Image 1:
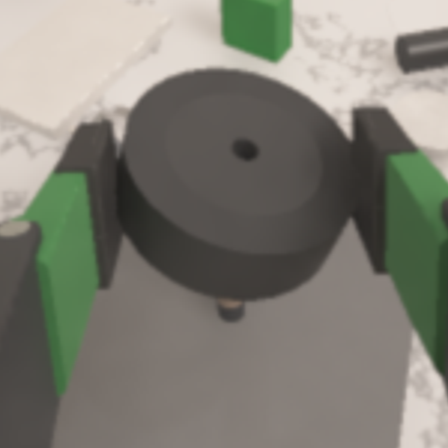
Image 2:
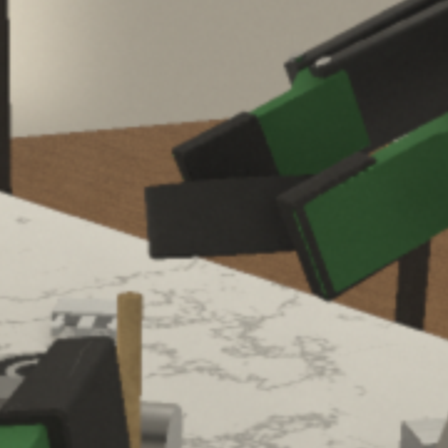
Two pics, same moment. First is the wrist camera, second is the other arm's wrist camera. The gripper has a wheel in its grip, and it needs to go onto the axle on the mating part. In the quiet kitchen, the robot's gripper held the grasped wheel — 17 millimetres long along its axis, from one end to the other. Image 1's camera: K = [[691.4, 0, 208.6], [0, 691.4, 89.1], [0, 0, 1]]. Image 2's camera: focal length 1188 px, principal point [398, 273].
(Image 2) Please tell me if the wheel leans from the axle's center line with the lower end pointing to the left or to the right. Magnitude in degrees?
right, 6°
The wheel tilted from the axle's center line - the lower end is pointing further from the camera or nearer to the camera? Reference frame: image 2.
nearer
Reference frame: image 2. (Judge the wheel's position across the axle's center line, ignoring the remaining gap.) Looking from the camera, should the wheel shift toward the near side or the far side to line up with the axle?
Near side
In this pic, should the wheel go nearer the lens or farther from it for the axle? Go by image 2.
Nearer
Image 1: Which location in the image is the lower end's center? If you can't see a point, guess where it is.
[226, 200]
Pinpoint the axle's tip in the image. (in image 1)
[218, 122]
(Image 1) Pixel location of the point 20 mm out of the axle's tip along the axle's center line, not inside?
[213, 63]
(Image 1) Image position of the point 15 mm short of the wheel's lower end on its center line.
[242, 155]
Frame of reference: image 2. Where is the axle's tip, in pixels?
[130, 295]
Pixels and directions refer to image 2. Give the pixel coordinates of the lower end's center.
[254, 252]
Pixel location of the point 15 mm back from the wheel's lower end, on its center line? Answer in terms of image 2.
[249, 189]
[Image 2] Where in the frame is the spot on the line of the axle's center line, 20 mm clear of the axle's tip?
[131, 208]
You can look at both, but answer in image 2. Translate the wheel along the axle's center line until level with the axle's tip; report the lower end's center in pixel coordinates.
[253, 280]
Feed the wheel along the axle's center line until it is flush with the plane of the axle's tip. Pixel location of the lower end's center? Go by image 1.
[227, 220]
